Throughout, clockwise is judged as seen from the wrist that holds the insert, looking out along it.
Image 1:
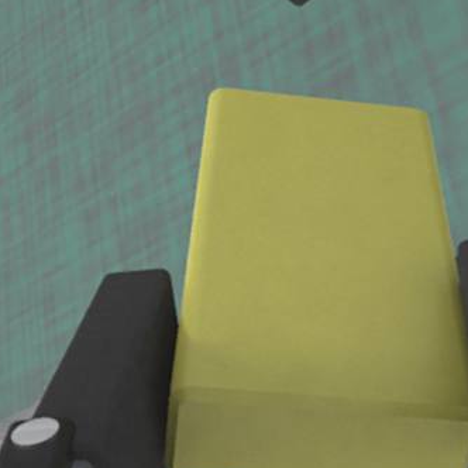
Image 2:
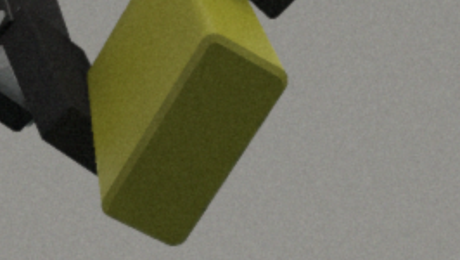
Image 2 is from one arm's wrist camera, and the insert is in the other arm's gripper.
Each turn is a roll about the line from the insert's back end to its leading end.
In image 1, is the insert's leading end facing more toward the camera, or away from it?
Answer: Away
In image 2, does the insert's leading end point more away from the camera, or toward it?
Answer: Toward
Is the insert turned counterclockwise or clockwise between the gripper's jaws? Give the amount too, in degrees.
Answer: Clockwise, 14 degrees
